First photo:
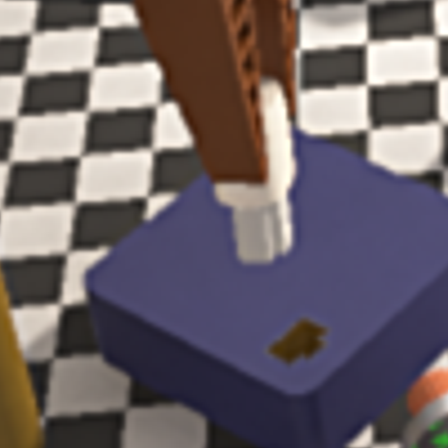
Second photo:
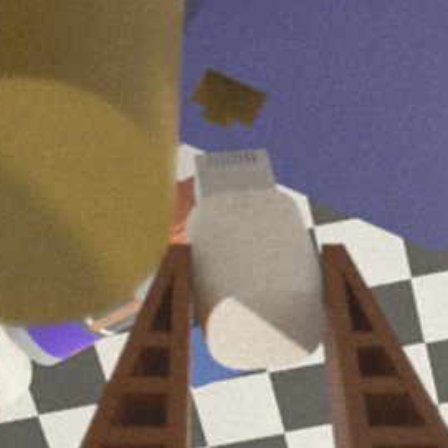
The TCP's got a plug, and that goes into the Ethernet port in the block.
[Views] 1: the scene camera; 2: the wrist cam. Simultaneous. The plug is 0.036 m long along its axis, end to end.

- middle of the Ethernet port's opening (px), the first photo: x=297, y=341
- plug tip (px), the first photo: x=262, y=246
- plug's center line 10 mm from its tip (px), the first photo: x=257, y=205
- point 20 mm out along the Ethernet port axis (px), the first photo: x=284, y=271
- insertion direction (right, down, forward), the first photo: [0.07, 0.77, 0.63]
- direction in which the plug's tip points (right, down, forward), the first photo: [0.04, 0.84, 0.54]
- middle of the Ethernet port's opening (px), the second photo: x=229, y=97
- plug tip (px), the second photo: x=229, y=168
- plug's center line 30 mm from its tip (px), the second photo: x=259, y=299
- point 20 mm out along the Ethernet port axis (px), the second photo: x=231, y=161
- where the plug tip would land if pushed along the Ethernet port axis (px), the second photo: x=227, y=80
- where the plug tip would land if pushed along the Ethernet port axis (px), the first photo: x=280, y=341
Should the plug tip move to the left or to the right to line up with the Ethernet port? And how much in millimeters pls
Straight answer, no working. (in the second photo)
0 mm
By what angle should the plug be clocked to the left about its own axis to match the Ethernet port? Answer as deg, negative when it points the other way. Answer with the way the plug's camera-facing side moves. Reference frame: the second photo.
-26.9
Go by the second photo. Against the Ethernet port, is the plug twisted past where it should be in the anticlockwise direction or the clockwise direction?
anticlockwise
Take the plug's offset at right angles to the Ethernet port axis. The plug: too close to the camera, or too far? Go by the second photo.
Too close
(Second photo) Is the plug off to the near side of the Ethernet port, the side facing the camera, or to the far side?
near
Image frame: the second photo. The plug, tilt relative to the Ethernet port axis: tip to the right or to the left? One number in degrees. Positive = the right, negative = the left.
-7.0
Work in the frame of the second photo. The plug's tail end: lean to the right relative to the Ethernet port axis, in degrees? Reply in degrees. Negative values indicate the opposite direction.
7.0
